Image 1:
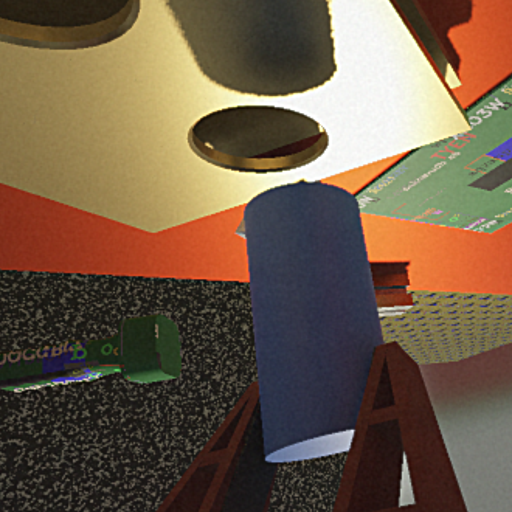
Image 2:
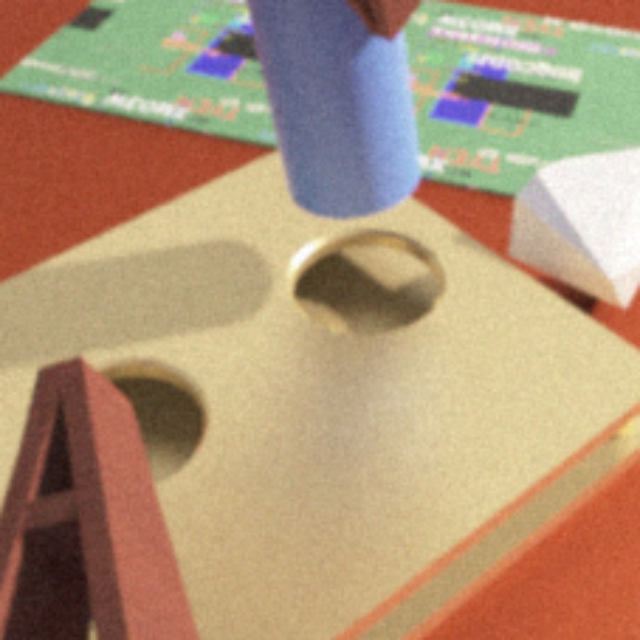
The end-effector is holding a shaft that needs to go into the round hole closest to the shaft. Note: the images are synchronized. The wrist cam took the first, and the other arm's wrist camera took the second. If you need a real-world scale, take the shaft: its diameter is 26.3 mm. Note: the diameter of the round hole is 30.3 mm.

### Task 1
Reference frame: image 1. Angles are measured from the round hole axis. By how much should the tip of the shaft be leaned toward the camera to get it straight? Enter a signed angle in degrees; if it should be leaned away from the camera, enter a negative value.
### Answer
7°

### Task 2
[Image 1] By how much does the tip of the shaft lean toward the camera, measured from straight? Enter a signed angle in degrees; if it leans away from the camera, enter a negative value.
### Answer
-7°

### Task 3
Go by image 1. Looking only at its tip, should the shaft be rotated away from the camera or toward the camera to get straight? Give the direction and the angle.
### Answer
Toward the camera, 7°

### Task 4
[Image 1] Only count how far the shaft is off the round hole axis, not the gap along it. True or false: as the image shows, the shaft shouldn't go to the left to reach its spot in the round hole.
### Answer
False

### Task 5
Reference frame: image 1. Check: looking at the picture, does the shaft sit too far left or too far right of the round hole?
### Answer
Too far right

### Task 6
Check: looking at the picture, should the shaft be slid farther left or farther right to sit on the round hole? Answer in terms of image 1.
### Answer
Farther left
